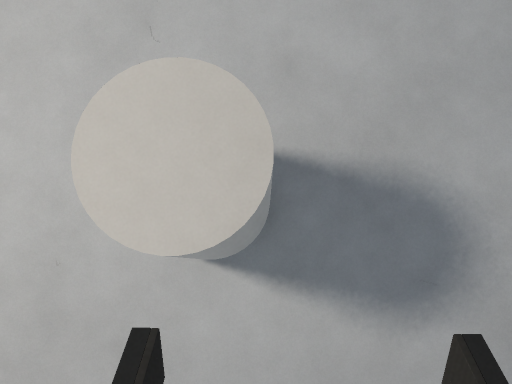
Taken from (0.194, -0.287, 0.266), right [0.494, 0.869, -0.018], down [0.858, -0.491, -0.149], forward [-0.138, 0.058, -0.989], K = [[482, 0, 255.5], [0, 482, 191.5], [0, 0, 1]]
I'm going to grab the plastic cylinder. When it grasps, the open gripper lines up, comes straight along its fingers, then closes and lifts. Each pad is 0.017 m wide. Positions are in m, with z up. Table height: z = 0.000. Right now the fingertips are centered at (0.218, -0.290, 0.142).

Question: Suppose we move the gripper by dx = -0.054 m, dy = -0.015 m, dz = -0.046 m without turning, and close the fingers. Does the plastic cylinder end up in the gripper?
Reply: Yes

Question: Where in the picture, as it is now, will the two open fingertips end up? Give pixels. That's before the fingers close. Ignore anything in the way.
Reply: (82, 212) and (278, 215)

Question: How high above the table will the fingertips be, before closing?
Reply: 0.096 m

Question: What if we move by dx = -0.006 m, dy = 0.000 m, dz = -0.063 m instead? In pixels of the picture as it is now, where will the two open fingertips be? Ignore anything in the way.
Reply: (189, 308) and (375, 311)

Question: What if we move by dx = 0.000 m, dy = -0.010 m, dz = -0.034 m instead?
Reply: (158, 348) and (380, 352)

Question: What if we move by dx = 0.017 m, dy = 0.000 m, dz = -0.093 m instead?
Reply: (225, 349) and (387, 352)
